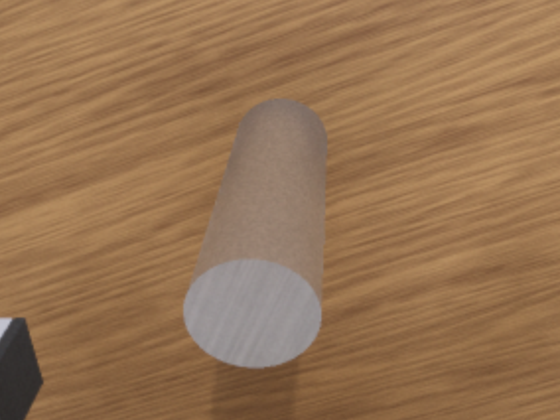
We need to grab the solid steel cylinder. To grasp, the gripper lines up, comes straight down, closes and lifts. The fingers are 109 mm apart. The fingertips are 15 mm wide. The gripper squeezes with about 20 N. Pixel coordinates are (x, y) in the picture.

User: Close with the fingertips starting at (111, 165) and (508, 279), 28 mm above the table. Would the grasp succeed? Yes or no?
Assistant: Yes
